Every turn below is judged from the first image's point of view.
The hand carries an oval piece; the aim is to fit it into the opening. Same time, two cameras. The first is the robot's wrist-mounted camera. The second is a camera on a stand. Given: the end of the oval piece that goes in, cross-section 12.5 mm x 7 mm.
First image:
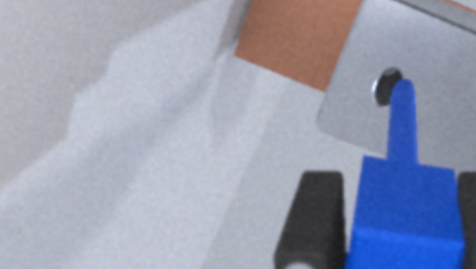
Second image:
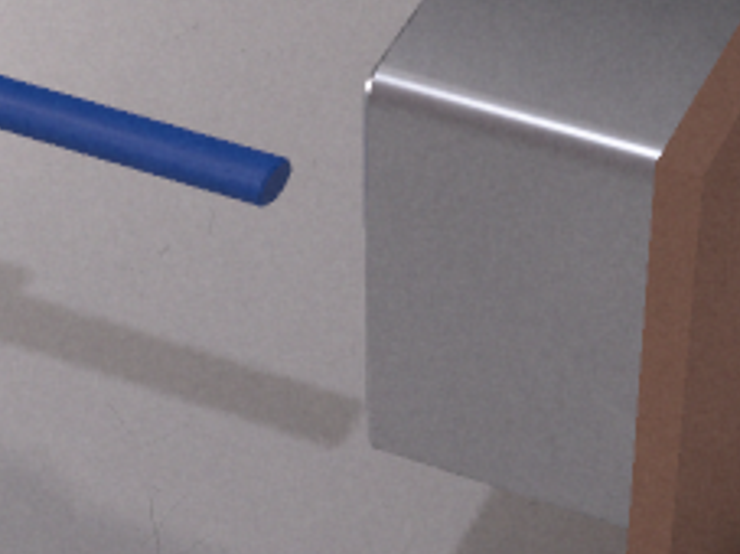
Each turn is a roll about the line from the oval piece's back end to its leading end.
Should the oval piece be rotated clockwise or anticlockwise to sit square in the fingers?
Anticlockwise
